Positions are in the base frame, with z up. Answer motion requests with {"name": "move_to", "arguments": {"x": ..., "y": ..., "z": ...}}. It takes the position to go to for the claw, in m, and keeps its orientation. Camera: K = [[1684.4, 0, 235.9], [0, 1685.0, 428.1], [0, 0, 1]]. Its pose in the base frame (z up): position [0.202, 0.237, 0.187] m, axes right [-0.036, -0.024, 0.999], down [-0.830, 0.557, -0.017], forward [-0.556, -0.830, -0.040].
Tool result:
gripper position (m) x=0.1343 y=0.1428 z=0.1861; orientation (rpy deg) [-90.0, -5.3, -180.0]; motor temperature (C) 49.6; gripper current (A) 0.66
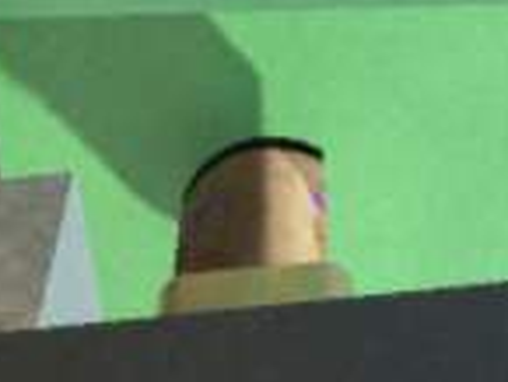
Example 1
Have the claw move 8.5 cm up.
{"name": "move_to", "arguments": {"x": 0.1343, "y": 0.1428, "z": 0.2711}}
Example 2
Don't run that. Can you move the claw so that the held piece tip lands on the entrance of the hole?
{"name": "move_to", "arguments": {"x": 0.1334, "y": 0.1392, "z": 0.1861}}
